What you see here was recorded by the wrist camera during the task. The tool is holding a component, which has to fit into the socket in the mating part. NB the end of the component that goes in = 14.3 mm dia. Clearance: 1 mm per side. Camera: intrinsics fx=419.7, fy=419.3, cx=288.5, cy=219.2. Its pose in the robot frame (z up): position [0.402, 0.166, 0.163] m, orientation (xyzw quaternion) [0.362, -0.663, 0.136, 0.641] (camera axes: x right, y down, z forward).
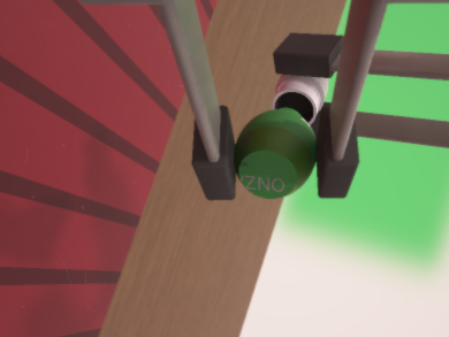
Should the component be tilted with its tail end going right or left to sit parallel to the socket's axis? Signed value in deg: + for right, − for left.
0
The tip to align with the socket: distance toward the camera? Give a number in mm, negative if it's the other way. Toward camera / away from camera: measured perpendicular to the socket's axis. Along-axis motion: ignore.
-4.7
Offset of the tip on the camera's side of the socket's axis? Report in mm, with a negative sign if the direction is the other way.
+4.7
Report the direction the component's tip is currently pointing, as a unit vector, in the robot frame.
[-0.23, -0.96, -0.14]
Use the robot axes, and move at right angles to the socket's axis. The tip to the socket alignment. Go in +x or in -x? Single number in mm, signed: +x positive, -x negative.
-4.8
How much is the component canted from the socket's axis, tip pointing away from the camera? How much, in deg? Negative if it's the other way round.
+13
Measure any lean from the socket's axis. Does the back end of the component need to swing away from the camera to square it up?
Yes
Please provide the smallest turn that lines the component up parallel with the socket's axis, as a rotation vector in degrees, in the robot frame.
[-3, -1, 13]
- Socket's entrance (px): (294, 109)
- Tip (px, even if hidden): (286, 124)
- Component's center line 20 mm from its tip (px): (278, 145)
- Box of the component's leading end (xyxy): [270, 107, 303, 140]
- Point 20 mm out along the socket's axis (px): (283, 137)
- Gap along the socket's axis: 17.8 mm
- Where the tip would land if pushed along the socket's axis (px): (295, 100)
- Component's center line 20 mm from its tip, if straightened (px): (274, 155)
